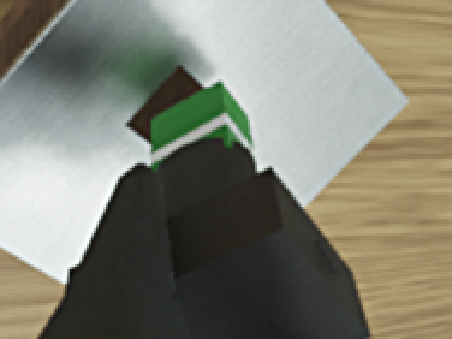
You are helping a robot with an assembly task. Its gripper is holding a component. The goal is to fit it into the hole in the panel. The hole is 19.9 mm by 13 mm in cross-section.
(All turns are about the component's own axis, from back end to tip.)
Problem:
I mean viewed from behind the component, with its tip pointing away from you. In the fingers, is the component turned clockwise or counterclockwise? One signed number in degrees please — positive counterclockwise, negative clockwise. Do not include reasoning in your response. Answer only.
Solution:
-7.9
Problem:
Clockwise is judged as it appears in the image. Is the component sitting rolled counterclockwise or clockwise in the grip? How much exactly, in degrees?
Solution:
clockwise, 7.9°
